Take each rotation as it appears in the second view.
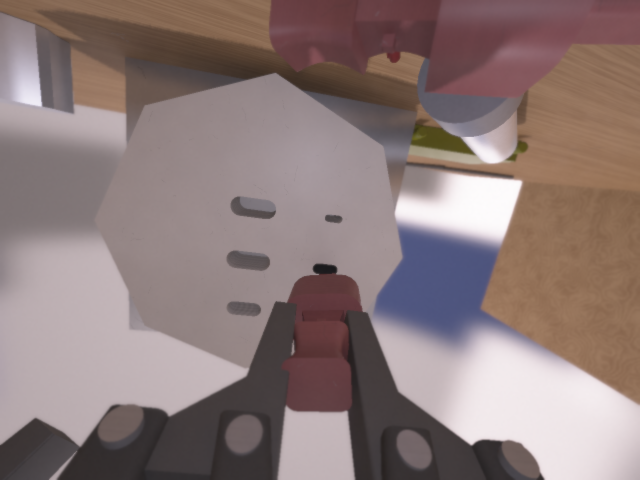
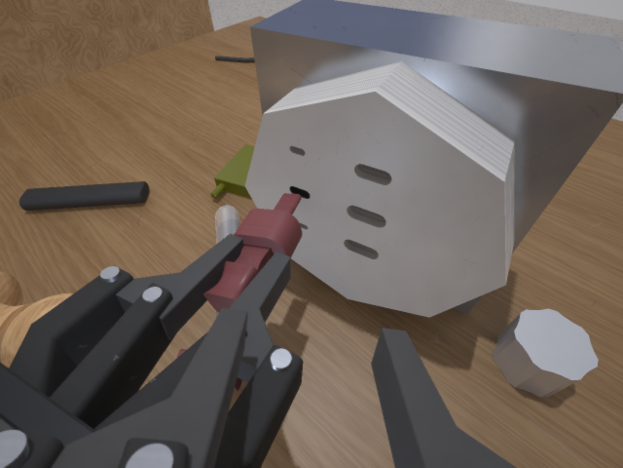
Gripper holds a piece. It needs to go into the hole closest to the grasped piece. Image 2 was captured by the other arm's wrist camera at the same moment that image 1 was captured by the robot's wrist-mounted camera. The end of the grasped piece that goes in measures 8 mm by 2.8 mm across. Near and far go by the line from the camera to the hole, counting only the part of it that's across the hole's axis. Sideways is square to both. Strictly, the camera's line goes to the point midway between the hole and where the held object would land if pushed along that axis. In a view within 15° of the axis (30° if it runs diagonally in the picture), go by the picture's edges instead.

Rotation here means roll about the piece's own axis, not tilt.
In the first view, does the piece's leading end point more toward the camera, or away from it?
Away
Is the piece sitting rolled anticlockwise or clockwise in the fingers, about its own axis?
Anticlockwise
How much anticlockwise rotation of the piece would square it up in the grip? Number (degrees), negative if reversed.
-12
